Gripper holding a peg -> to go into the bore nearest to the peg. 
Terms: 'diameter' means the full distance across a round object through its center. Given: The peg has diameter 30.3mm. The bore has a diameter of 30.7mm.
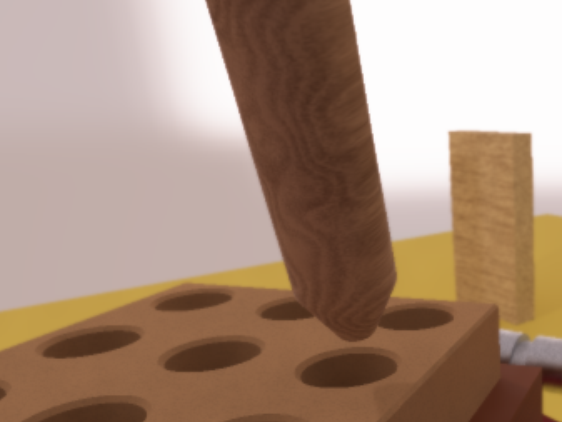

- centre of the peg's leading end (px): (356, 329)
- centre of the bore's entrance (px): (349, 366)
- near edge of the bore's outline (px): (350, 384)
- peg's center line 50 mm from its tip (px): (322, 183)
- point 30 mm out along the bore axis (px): (338, 276)
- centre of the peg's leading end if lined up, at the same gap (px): (344, 327)
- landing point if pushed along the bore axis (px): (361, 368)

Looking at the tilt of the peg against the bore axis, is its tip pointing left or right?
right

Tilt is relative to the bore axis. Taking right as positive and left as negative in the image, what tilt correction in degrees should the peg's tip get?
-5°

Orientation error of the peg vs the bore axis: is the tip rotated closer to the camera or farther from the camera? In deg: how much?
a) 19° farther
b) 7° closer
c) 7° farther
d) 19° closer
a

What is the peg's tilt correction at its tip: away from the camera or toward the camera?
The tip needs 19° toward the camera.
